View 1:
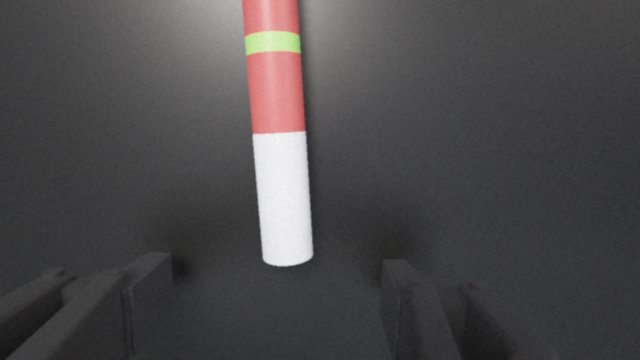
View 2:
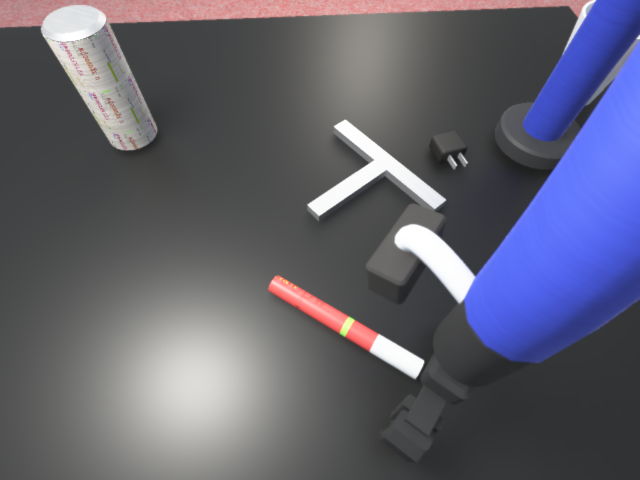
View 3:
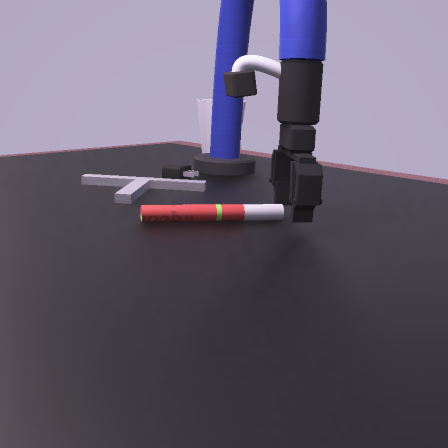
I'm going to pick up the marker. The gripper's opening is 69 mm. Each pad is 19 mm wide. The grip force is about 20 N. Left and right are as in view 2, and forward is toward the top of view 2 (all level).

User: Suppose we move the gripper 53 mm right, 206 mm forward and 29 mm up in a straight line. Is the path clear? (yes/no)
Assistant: no
